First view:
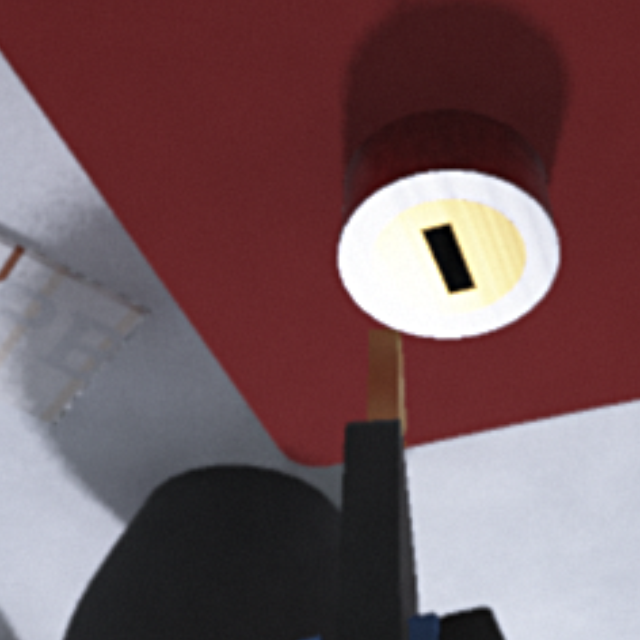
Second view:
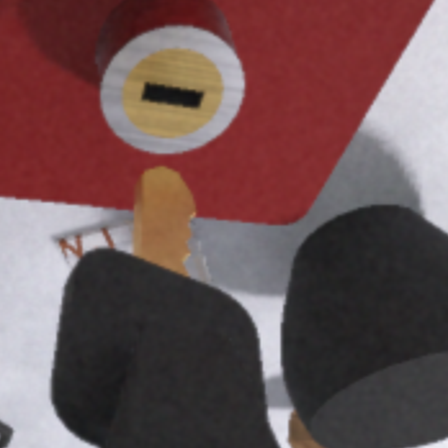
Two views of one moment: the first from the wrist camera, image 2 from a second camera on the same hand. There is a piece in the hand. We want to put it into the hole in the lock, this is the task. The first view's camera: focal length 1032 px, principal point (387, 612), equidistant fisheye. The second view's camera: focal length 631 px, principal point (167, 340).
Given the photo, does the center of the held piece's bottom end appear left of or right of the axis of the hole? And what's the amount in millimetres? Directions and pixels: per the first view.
Left, 5.5 mm

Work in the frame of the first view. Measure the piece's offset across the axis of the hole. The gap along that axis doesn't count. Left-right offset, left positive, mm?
5.5 mm

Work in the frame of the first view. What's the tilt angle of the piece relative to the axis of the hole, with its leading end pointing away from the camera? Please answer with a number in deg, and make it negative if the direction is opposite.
+8

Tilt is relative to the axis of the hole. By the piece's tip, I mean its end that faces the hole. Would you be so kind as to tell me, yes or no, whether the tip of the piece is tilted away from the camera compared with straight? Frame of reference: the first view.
Yes

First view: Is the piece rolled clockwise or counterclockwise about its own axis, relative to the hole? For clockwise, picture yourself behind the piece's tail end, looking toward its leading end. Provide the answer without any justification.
Clockwise

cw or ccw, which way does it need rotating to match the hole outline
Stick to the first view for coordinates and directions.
ccw

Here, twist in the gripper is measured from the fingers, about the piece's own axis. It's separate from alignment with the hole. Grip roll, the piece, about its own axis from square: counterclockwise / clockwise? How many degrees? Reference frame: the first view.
Clockwise, 15°

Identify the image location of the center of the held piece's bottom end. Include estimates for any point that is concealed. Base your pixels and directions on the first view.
(387, 345)

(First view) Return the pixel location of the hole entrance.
(449, 259)

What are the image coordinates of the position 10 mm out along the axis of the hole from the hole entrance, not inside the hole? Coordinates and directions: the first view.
(453, 338)

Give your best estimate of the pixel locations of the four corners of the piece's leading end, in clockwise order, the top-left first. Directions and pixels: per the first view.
(372, 335), (400, 333), (402, 355), (375, 357)

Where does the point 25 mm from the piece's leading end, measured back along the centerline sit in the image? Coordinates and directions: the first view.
(387, 575)

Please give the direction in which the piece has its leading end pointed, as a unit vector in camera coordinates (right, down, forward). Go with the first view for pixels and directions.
[0.00, -0.78, 0.62]

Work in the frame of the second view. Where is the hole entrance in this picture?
(172, 95)

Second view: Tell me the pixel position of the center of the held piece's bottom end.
(166, 175)

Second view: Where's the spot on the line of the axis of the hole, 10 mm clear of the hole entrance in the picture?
(182, 144)

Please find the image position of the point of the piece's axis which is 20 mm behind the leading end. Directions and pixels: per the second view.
(165, 284)

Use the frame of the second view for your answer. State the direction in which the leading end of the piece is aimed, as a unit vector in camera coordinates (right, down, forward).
[0.00, -0.78, 0.62]

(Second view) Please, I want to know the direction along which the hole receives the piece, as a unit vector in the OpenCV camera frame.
[-0.12, -0.83, 0.55]

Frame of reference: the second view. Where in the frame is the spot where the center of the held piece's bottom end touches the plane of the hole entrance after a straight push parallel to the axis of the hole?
(157, 128)

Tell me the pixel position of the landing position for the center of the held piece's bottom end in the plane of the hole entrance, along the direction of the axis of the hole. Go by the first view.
(387, 268)

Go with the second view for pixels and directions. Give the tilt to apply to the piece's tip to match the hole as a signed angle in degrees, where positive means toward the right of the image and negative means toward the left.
-6°

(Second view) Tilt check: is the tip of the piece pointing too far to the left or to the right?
right

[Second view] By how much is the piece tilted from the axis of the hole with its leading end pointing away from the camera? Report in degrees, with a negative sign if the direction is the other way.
+6

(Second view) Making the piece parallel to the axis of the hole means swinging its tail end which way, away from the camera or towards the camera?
Away

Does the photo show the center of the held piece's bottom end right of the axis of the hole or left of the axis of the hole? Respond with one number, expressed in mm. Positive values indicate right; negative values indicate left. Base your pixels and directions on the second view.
-2.9

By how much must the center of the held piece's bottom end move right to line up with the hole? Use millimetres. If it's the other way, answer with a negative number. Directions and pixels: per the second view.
+2.9
